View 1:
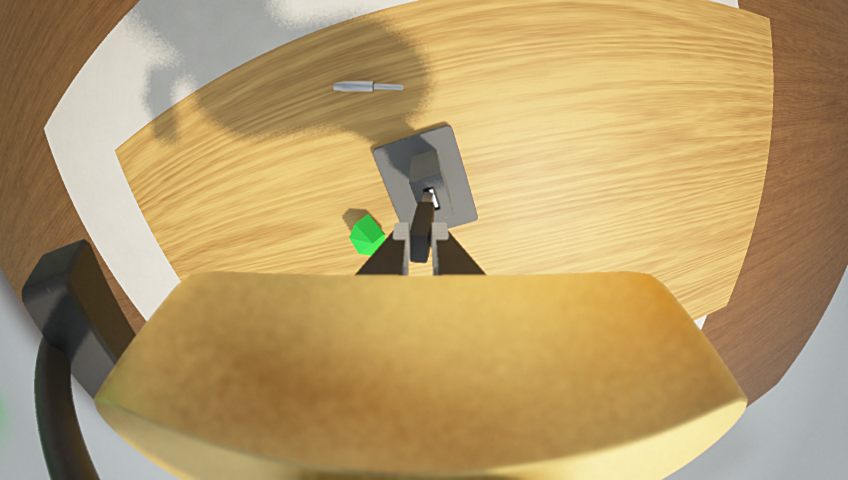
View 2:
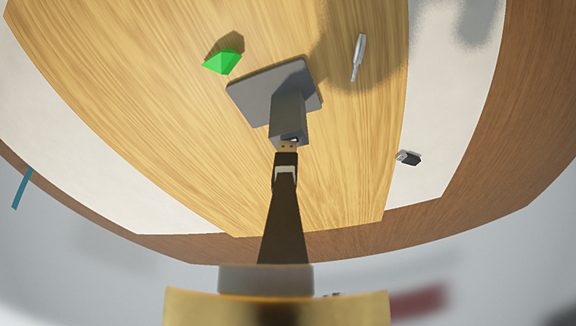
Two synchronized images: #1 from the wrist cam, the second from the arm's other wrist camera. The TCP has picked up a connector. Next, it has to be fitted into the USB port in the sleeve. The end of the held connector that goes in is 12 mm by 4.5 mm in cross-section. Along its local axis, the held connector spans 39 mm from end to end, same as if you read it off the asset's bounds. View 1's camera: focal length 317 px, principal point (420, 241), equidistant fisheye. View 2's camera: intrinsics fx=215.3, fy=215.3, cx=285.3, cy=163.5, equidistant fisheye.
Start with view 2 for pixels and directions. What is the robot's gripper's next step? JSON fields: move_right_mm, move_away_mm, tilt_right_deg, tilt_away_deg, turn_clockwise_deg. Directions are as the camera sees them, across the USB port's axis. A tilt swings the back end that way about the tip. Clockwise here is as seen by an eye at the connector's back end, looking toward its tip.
{"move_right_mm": 0.7, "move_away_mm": 1.8, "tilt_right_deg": 4, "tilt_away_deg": 7, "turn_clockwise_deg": -18}
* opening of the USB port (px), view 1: (432, 199)
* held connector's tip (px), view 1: (428, 203)
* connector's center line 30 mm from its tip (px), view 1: (421, 236)
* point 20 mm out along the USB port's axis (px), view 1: (433, 217)
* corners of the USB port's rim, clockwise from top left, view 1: (423, 189), (433, 187), (440, 208), (431, 211)
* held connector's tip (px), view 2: (287, 143)
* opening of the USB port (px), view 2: (288, 141)
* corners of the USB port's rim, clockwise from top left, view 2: (279, 141), (296, 137), (298, 141), (281, 145)
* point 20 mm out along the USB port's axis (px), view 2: (289, 165)
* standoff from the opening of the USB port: 2.9 mm
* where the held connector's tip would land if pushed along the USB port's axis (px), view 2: (287, 139)
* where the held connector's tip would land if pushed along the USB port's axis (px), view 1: (428, 200)
